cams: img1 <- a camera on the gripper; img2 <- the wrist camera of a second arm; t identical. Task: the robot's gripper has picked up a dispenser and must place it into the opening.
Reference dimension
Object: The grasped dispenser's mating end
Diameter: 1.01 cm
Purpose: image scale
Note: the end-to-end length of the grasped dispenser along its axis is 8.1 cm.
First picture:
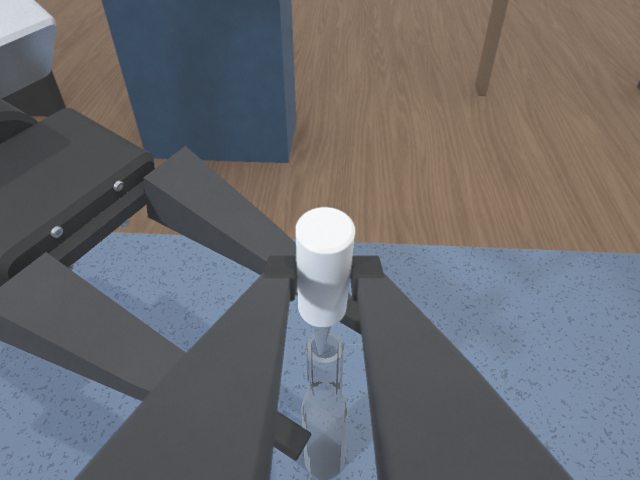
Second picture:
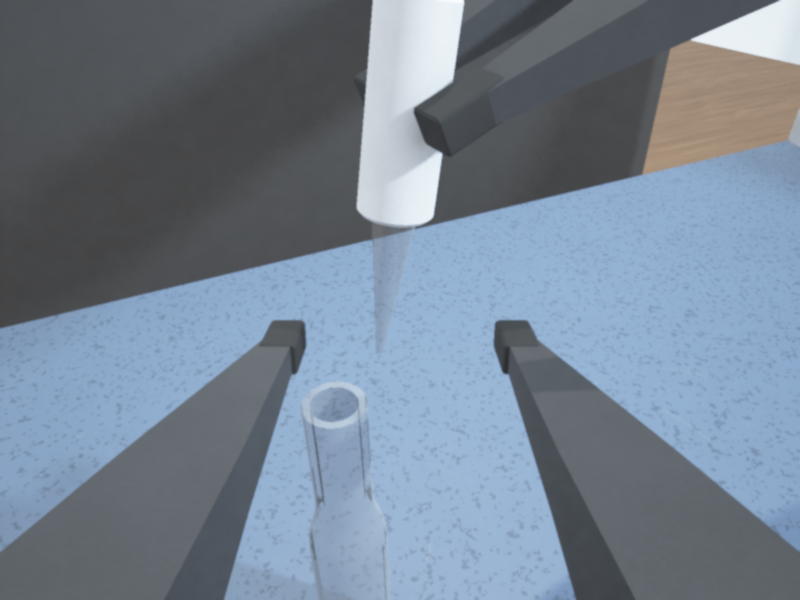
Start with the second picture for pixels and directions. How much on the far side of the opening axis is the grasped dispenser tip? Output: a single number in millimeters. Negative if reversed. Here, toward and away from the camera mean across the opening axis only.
+3
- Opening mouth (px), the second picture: [334, 404]
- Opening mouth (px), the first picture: [324, 346]
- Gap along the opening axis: 14 mm
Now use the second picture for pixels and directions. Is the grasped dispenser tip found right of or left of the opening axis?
Right
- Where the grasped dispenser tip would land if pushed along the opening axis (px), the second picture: [381, 391]
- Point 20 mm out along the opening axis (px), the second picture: [327, 342]
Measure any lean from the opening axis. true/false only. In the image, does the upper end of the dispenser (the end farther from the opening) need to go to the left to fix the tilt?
true
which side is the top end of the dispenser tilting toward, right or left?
right
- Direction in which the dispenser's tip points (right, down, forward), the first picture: [-0.02, 0.61, 0.79]
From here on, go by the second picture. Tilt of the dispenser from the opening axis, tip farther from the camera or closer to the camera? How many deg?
Closer, 5°
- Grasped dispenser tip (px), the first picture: [320, 352]
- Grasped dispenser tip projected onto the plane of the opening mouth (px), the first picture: [320, 371]
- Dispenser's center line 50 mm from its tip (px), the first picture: [323, 286]
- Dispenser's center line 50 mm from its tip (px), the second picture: [401, 153]
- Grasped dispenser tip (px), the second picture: [379, 351]
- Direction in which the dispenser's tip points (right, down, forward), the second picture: [-0.11, 0.87, 0.48]
